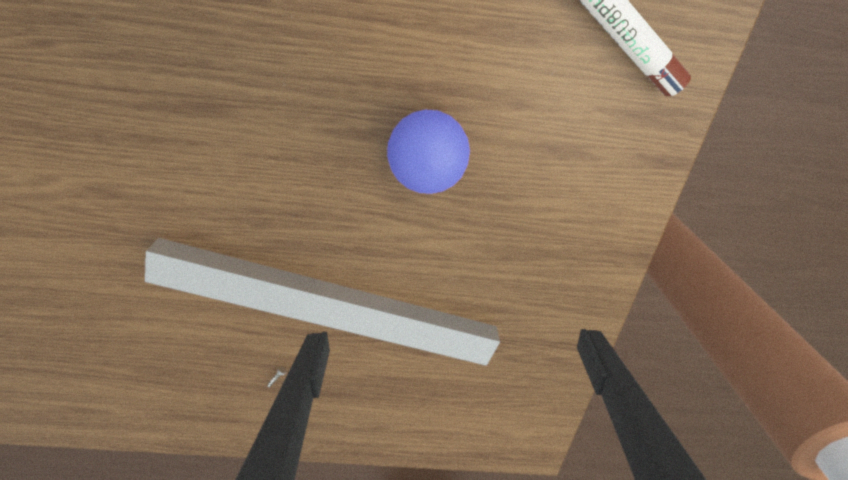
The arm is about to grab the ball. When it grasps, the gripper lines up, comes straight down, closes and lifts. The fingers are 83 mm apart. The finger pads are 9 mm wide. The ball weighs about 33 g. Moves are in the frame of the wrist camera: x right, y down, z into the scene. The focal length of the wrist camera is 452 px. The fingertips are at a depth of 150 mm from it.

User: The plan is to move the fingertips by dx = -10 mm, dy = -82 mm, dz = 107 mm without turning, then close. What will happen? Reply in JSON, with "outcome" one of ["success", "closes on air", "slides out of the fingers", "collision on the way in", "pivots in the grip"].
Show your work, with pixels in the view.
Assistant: Open fingertips: (351, 155) and (497, 154)
Their height above the table: 27 mm
Way in: clear.
The fingers overlap it by 20 mm from their tips.
Width at the pads: 45 mm
Once gripped, the pads press on it about 10° from head-on.
Weight: about 33 g
Center of mass: (428, 152), 0 mm horizontally from the middle of where it's gripped
The pads can hold that.
Answer: {"outcome": "success"}

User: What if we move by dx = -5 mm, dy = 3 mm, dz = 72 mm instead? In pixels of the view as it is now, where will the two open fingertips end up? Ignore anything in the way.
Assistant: (350, 314) and (518, 312)

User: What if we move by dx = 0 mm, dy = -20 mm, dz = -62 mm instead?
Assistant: (262, 307) and (686, 302)
